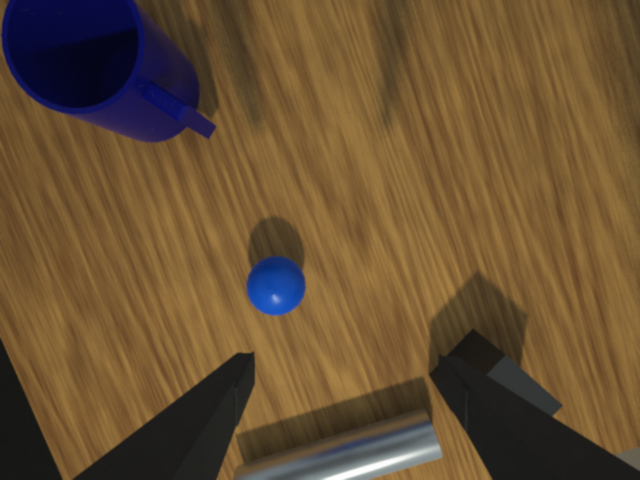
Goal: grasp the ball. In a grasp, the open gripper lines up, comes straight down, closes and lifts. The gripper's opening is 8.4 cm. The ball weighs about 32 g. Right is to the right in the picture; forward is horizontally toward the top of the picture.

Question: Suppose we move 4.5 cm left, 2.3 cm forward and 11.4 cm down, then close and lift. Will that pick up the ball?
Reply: Yes.

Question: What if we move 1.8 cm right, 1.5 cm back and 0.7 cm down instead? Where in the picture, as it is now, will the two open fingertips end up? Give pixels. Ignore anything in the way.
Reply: [295, 391] and [469, 394]

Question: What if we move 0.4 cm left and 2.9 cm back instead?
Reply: [247, 427] and [427, 430]

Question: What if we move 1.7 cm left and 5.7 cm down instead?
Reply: [245, 326] and [380, 328]

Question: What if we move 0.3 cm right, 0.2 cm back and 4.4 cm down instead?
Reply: [274, 337] and [418, 339]
